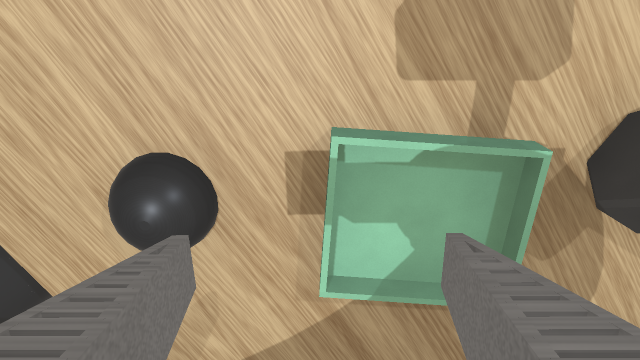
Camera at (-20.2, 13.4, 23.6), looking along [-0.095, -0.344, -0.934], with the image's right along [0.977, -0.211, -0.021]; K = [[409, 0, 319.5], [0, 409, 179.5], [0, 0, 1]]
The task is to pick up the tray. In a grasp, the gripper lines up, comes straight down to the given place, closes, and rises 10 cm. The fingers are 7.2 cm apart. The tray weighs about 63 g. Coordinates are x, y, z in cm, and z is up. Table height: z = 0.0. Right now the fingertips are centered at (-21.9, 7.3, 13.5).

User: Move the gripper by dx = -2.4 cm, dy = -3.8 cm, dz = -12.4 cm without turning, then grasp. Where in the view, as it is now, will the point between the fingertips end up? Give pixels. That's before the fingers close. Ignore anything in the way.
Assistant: (296, 210)

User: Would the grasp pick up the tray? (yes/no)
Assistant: yes

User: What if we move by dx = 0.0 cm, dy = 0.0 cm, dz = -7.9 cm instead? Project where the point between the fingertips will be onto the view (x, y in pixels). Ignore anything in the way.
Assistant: (321, 169)

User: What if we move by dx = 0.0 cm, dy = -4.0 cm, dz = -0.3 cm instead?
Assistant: (343, 359)
